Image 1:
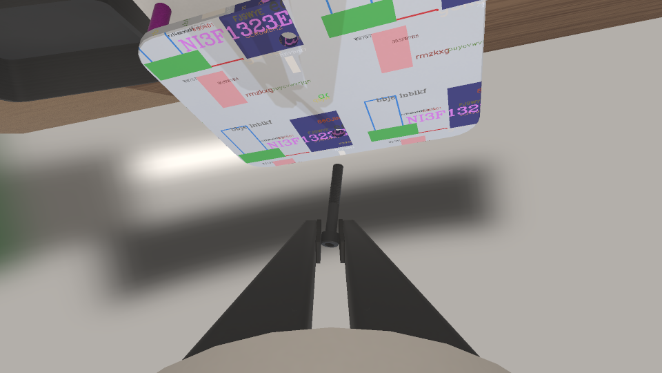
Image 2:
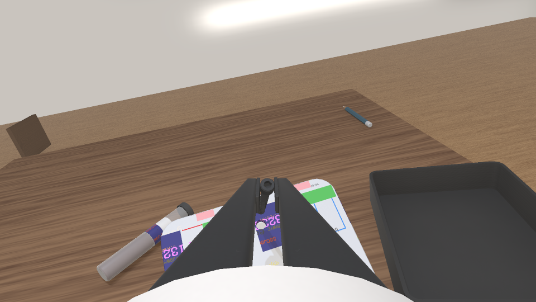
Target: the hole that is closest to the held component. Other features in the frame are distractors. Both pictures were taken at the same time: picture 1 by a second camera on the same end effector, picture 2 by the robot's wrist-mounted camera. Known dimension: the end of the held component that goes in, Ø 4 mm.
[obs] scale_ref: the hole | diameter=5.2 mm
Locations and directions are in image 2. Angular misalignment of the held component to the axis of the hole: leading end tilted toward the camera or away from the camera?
Away
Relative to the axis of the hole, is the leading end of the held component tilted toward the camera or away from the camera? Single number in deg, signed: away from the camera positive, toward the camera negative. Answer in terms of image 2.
1.7
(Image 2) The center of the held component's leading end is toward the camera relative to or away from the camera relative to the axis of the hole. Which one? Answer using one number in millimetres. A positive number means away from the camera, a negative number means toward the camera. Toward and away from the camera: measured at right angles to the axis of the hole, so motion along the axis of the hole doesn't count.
2.5
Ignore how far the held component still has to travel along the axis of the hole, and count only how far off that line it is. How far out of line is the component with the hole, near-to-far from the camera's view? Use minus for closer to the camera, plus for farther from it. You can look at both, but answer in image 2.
+2.5 mm
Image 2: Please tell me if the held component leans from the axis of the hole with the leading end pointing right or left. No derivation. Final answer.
Left
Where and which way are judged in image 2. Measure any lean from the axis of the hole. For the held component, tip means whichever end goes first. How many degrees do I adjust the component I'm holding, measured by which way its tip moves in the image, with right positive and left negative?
6.5°
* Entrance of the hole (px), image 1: (338, 133)
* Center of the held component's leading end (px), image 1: (338, 166)
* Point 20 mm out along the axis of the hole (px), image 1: (339, 180)
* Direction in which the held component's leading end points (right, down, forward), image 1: [0.10, -0.88, 0.46]
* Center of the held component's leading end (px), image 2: (260, 210)
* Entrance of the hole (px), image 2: (260, 224)
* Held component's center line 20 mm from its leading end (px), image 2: (265, 194)
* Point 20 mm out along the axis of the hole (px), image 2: (260, 210)
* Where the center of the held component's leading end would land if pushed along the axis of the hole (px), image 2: (261, 219)
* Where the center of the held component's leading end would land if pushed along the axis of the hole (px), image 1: (337, 136)
